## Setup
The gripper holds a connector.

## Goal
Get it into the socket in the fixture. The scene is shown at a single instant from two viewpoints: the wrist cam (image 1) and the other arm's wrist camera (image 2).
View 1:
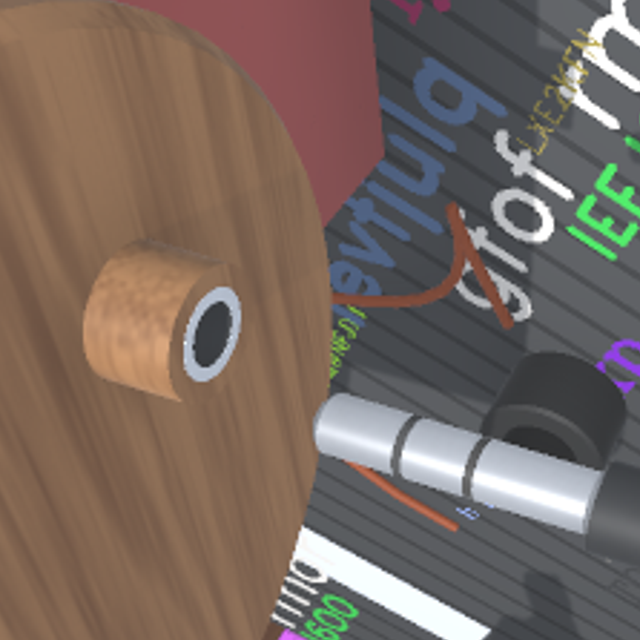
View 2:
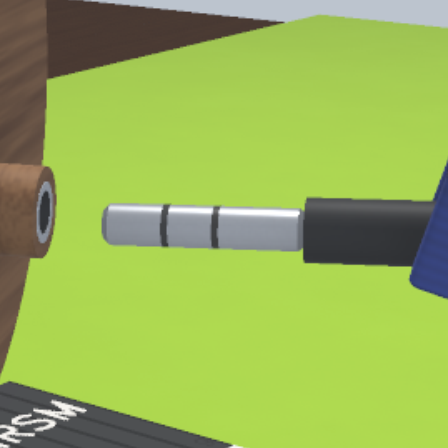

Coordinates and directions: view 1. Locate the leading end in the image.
(324, 420)

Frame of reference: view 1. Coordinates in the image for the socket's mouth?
(212, 334)

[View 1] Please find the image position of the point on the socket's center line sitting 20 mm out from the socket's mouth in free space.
(405, 390)

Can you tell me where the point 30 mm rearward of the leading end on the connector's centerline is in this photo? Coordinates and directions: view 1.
(603, 506)

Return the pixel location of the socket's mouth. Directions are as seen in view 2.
(44, 212)

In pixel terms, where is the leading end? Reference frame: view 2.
(104, 223)

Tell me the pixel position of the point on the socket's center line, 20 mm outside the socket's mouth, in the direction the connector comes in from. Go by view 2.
(171, 221)

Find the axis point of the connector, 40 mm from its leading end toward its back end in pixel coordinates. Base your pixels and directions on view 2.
(375, 232)

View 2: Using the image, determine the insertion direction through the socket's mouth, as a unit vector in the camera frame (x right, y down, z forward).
[-0.97, -0.08, 0.24]

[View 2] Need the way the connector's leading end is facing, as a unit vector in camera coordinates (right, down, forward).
[-0.97, -0.04, 0.22]

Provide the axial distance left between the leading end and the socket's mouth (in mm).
11 mm

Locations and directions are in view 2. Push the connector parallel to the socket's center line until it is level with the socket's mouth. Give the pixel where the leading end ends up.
(32, 218)

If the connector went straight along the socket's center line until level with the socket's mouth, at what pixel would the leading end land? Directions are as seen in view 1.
(220, 389)

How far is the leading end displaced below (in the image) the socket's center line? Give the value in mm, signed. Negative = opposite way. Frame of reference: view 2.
1

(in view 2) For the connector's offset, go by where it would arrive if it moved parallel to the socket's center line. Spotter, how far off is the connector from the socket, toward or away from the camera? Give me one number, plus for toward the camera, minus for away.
+7 mm

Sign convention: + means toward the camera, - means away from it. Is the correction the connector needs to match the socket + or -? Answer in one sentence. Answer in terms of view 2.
The correction is -.

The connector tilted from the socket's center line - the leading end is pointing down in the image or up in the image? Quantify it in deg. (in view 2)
Down, 2°

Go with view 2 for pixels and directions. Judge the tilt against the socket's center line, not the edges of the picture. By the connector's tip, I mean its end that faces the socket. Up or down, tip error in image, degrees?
Down 2°

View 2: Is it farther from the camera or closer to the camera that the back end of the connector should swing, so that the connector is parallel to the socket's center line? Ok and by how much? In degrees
Closer, 1°

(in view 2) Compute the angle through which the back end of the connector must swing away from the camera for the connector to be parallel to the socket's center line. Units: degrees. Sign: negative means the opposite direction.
-1

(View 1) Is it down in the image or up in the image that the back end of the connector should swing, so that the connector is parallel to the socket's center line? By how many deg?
Up, 1°
